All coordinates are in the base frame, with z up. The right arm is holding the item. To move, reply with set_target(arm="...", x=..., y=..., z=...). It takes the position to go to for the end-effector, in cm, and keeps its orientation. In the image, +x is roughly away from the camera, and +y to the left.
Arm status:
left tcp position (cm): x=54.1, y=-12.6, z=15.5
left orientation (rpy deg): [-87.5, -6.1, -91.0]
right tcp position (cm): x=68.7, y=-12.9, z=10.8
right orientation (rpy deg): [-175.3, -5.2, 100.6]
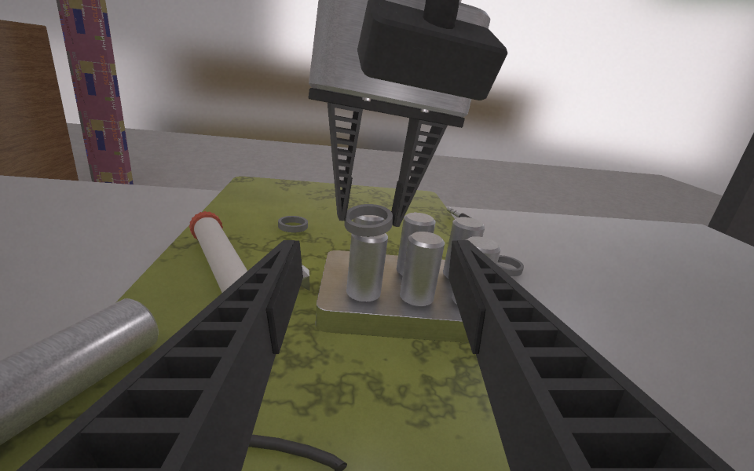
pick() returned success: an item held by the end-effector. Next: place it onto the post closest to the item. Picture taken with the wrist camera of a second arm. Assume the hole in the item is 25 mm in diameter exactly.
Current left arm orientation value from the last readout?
[-87.5, -6.1, -91.0]
